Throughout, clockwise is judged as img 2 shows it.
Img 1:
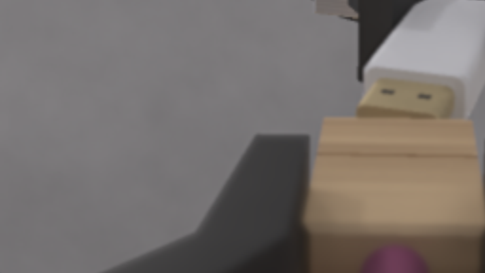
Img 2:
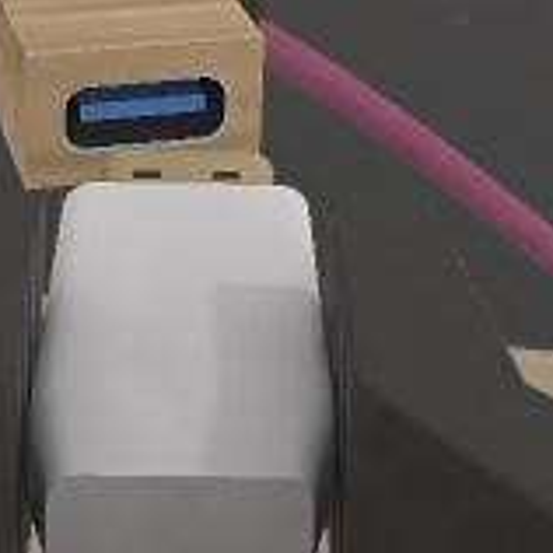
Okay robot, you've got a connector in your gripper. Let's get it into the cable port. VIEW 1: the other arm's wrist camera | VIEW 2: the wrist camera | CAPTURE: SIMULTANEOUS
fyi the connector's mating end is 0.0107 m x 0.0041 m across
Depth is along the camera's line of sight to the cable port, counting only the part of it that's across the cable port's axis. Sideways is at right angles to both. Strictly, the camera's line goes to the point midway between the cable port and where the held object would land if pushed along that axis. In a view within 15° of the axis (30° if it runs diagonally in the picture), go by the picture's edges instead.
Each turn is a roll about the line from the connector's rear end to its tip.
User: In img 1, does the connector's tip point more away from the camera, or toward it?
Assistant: Toward
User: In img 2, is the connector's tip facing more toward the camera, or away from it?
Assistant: Away
